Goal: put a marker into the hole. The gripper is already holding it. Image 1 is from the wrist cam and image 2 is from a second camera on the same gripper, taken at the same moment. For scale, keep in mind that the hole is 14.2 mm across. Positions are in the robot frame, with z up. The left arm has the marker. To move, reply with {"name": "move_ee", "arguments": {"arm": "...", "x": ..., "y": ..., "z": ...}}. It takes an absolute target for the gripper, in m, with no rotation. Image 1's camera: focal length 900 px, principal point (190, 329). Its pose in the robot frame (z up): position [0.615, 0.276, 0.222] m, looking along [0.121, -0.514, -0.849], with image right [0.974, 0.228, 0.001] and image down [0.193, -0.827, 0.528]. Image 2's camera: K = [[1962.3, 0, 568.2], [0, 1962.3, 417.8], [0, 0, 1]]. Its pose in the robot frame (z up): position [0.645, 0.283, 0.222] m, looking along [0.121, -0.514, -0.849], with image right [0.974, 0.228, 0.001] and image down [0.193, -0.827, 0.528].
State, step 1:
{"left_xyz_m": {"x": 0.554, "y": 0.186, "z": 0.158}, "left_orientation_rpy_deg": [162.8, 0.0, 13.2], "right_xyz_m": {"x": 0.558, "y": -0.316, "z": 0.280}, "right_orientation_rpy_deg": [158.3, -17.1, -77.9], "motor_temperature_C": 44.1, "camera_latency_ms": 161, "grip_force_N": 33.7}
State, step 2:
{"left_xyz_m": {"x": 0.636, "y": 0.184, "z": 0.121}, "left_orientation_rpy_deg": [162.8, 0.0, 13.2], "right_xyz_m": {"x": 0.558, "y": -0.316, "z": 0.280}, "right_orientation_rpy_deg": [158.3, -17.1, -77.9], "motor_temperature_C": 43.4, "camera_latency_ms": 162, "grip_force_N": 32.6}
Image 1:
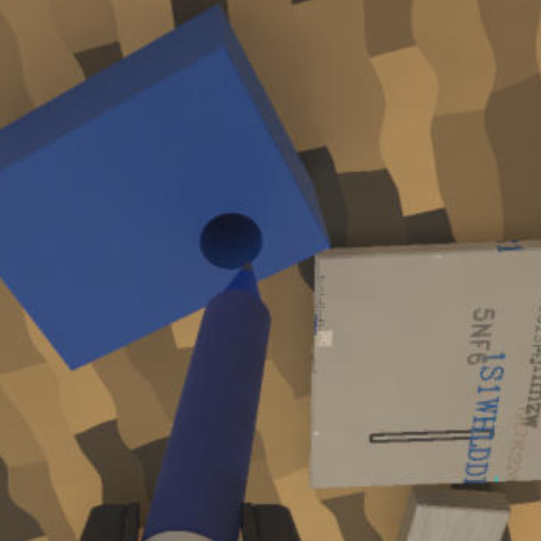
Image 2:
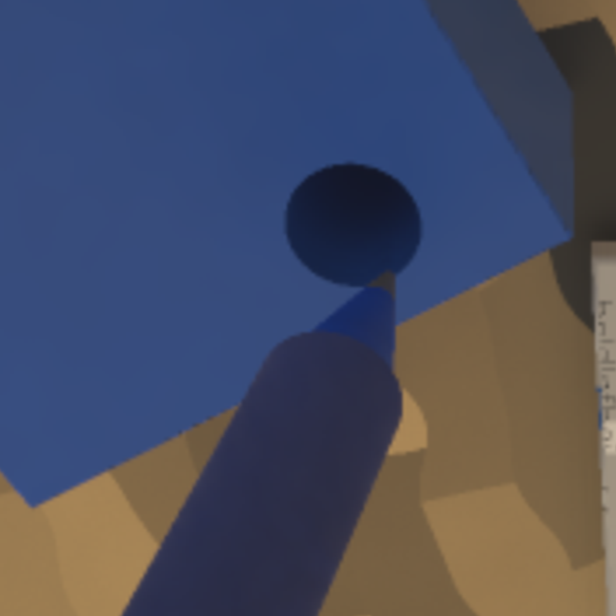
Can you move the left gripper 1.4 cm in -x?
{"name": "move_ee", "arguments": {"arm": "left", "x": 0.622, "y": 0.184, "z": 0.121}}

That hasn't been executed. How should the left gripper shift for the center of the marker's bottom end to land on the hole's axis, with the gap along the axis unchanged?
{"name": "move_ee", "arguments": {"arm": "left", "x": 0.631, "y": 0.187, "z": 0.121}}
